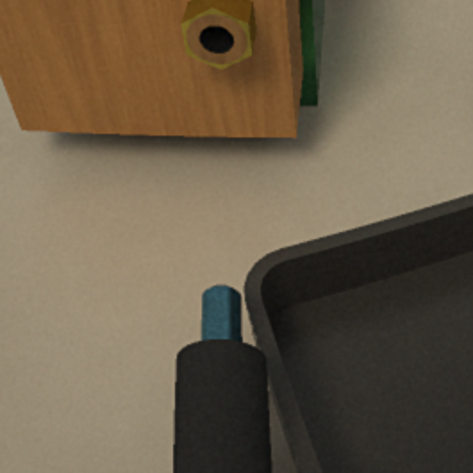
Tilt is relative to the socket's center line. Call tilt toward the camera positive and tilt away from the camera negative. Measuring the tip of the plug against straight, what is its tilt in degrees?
-2°
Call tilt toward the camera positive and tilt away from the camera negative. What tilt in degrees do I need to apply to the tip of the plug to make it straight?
+2°
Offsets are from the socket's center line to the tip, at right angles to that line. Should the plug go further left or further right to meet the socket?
left
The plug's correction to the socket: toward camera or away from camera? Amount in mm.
Toward camera, 13.8 mm.
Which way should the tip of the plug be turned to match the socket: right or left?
Right
